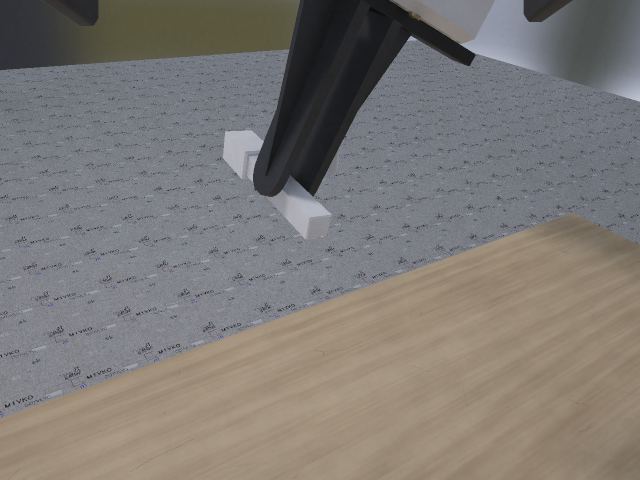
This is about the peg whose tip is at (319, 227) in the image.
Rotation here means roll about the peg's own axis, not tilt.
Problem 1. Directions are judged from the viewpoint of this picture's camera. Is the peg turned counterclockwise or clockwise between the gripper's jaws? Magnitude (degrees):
counterclockwise, 18.7°

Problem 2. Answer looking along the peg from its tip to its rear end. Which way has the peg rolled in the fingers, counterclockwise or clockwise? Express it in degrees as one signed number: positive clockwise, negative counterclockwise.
-18.7

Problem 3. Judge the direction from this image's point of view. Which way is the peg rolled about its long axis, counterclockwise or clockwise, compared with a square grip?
counterclockwise

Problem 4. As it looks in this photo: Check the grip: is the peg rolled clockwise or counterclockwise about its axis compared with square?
counterclockwise
